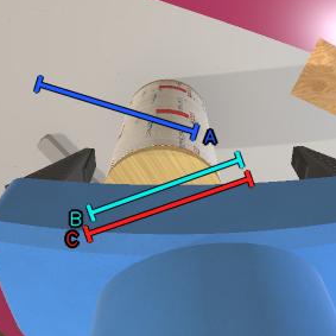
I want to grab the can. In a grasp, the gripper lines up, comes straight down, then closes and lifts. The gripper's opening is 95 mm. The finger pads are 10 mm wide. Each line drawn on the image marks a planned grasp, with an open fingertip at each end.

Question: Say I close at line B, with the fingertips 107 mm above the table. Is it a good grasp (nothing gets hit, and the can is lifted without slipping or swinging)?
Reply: Yes
